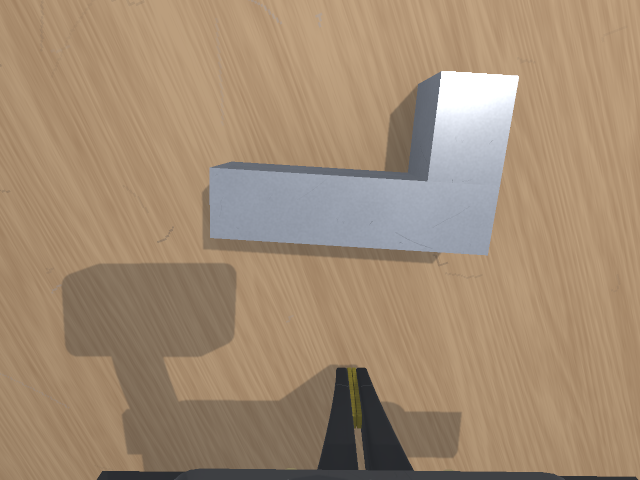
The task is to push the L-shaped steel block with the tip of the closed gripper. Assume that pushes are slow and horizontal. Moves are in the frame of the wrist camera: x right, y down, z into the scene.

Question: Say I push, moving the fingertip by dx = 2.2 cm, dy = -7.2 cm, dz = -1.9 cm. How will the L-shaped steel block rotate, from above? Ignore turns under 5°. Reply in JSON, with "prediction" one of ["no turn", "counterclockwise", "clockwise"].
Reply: {"prediction": "counterclockwise"}

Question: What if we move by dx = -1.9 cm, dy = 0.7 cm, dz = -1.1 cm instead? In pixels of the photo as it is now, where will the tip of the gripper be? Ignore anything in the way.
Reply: (296, 404)

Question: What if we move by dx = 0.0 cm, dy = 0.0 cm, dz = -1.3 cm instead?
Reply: (354, 386)

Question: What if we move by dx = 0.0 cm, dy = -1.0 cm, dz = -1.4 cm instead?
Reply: (354, 357)
